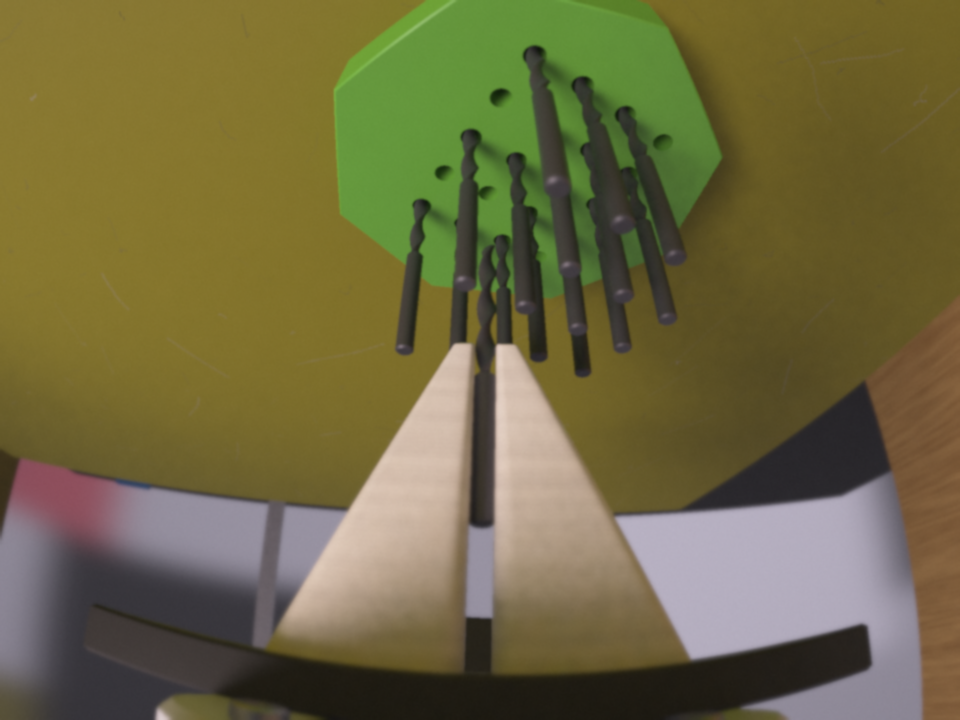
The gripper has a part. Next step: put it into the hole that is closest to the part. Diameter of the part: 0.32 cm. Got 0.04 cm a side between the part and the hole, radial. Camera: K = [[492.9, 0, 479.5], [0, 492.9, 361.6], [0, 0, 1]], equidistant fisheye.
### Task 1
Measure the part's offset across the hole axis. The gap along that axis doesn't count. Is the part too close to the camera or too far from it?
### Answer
Too close

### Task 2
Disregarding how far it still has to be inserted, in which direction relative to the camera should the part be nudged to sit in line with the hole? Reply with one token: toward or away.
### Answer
away

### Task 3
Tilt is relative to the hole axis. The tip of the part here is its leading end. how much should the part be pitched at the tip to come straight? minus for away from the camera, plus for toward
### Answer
+5°

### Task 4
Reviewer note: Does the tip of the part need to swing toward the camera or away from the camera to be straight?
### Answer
The tip needs to swing 5° toward the camera.

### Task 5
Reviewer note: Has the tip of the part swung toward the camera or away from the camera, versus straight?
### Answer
The tip has swung 5° away from the camera.
